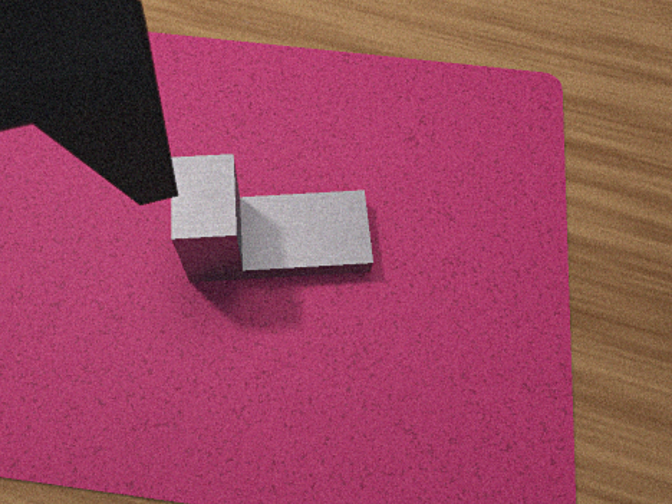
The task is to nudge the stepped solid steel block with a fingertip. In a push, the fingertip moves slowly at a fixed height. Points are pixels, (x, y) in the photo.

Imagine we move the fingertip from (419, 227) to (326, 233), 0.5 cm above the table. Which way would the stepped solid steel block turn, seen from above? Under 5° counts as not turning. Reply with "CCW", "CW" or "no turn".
no turn

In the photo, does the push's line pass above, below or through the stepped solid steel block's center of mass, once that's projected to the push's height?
Through it

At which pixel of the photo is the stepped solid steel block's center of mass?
(243, 226)
